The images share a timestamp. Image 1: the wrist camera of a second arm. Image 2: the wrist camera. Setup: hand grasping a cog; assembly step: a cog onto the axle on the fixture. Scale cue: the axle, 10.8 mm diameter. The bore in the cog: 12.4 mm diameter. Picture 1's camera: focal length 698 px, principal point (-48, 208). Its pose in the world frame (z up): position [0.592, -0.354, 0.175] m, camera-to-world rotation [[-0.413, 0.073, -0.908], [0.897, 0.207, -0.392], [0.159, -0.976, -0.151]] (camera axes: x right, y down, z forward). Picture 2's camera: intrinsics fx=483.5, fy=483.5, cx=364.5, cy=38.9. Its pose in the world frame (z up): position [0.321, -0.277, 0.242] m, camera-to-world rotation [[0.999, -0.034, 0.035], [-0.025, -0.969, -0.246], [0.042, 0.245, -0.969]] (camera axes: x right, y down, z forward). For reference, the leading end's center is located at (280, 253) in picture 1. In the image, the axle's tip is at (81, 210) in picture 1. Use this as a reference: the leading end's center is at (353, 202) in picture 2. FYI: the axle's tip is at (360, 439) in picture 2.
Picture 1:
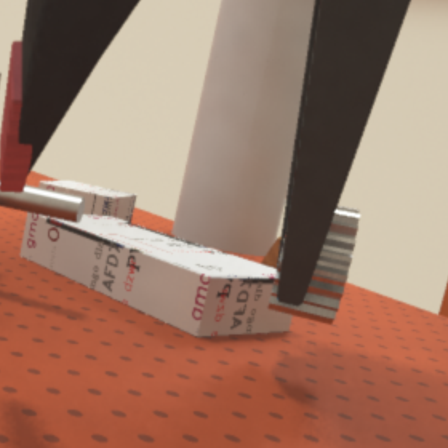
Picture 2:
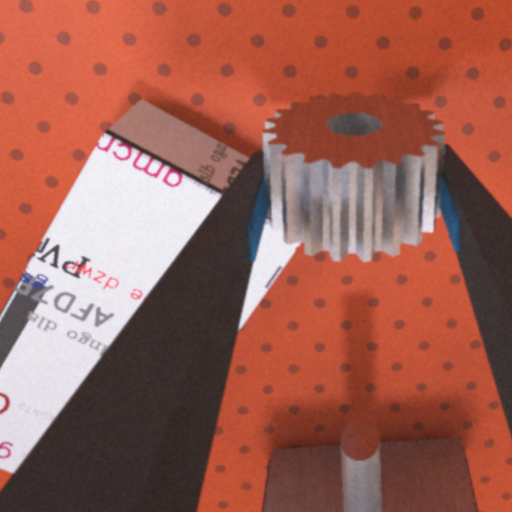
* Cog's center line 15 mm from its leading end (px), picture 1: (327, 263)
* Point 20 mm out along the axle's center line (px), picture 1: (131, 221)
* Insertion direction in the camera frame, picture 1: [-0.90, -0.21, 0.39]
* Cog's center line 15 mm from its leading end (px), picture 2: (354, 144)
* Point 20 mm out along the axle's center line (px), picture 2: (358, 381)
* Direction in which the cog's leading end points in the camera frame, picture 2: [-0.01, 0.97, 0.24]
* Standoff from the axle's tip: 73.1 mm
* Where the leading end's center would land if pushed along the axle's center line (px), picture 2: (361, 439)
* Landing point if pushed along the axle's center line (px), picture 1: (80, 210)
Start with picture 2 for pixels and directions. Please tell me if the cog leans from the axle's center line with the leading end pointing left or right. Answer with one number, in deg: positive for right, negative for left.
-2
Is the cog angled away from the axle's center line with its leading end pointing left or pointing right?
Left
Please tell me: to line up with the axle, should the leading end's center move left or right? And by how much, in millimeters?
0.5 mm left
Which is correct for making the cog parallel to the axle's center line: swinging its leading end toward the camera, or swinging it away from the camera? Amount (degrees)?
0°
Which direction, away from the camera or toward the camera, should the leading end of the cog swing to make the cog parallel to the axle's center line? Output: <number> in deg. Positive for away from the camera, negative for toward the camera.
0
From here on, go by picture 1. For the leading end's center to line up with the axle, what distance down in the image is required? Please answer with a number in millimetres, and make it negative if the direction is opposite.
-0.1
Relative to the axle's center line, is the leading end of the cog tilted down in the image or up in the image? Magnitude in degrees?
0°
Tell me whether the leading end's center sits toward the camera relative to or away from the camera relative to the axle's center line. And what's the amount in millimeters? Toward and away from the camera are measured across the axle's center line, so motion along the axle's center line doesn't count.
0.5 mm toward
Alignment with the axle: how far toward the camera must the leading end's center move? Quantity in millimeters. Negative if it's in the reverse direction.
-0.5
